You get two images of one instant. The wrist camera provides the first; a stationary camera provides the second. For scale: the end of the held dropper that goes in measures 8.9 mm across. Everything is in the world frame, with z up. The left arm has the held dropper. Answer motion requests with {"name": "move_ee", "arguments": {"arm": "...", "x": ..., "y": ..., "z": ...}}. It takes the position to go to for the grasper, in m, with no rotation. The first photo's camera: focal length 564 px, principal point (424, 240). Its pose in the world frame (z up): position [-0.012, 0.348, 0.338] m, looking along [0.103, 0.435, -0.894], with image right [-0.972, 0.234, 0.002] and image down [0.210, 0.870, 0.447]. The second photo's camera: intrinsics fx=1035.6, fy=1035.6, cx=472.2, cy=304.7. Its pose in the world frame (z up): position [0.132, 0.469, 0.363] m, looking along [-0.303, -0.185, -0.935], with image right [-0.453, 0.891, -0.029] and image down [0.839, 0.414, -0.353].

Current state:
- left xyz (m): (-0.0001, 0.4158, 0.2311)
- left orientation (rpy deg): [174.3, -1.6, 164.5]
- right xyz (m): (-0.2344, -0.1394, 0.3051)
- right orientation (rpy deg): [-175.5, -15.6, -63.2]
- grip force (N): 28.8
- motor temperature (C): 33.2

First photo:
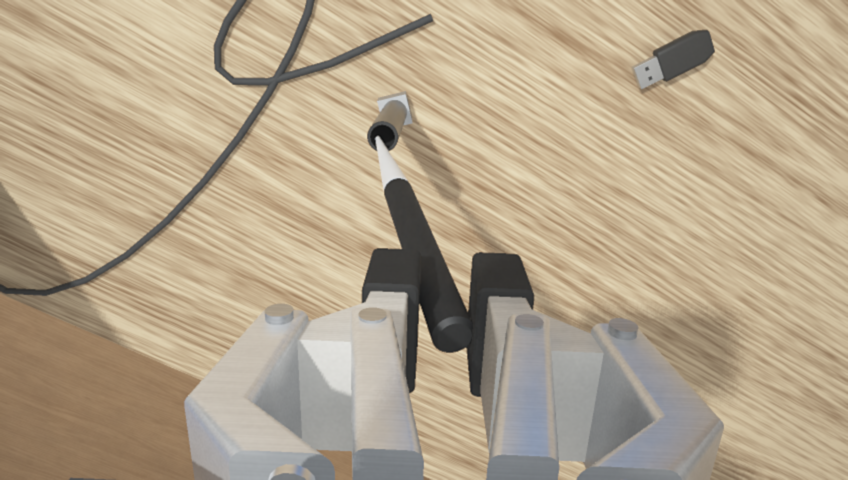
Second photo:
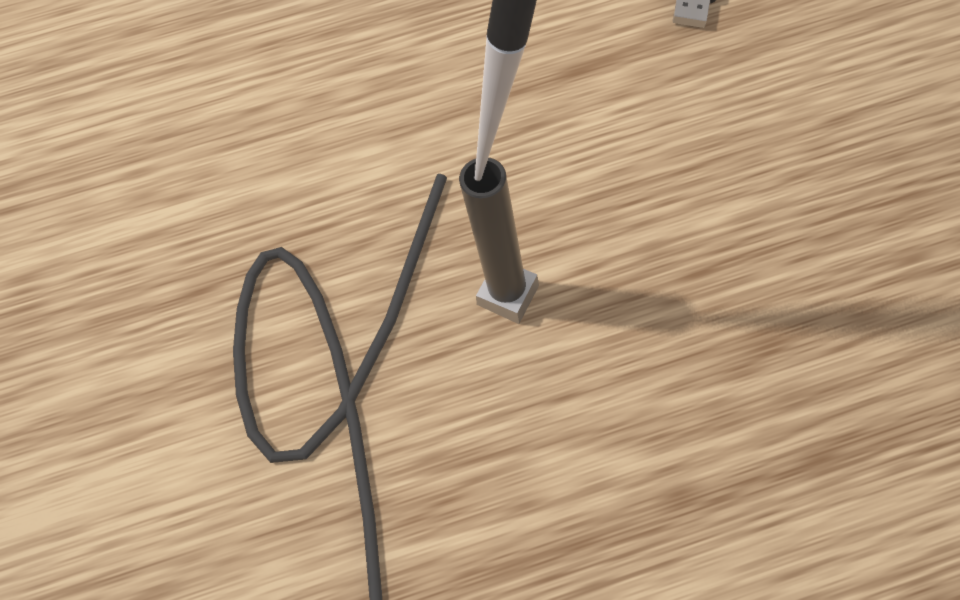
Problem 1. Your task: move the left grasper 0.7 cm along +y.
{"name": "move_ee", "arguments": {"arm": "left", "x": -0.0001, "y": 0.4228, "z": 0.2311}}

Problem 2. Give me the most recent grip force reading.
28.8 N

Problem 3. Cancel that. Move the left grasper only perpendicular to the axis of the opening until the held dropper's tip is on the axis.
{"name": "move_ee", "arguments": {"arm": "left", "x": -0.0019, "y": 0.4160, "z": 0.2311}}
